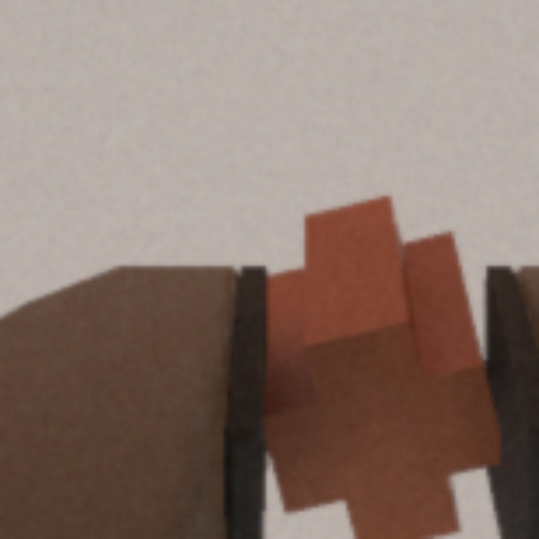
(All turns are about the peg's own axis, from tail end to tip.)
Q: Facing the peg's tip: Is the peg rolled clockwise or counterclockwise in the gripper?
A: clockwise
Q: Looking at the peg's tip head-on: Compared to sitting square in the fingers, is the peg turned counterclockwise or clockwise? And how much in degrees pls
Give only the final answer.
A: clockwise, 14°
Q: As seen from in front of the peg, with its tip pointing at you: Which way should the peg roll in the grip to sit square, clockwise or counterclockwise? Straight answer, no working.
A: counterclockwise
